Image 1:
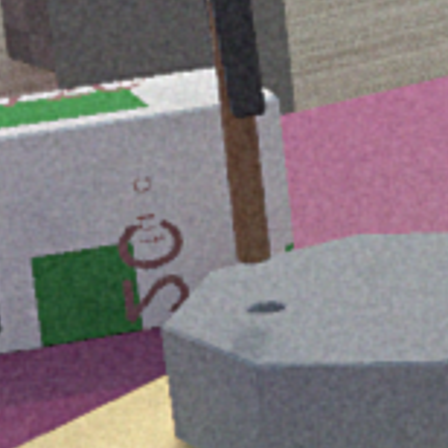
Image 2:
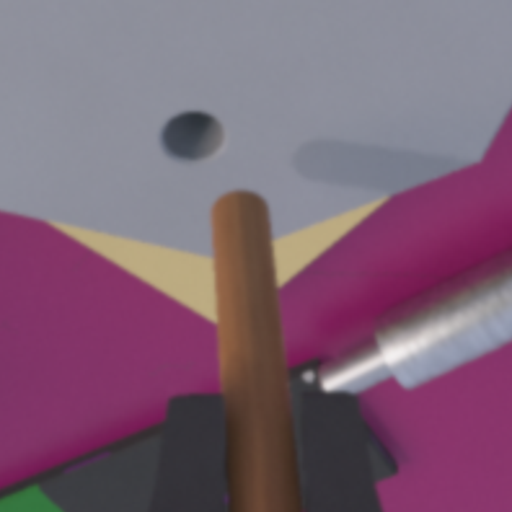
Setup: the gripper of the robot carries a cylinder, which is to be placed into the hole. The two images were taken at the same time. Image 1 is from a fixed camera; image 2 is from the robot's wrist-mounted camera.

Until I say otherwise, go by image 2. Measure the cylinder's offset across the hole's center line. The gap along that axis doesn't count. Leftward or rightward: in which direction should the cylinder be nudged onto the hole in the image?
Leftward
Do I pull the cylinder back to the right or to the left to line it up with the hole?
left
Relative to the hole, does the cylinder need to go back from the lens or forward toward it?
Forward toward the lens, 1.5 mm.
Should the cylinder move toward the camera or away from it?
toward
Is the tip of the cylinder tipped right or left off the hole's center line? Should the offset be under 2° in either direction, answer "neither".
neither
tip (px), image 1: x=254, y=259
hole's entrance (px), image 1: x=266, y=307
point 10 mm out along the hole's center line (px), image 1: x=259, y=249
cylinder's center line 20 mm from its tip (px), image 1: x=240, y=139
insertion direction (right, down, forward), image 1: [0.05, 0.93, 0.36]
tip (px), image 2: x=239, y=210
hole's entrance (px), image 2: x=194, y=138
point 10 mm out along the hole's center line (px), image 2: x=197, y=204
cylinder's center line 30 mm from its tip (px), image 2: x=262, y=472
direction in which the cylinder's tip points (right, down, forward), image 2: [-0.06, -0.56, 0.83]
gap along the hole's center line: 9.5 mm
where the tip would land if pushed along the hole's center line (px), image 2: x=234, y=147
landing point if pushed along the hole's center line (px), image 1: x=260, y=315
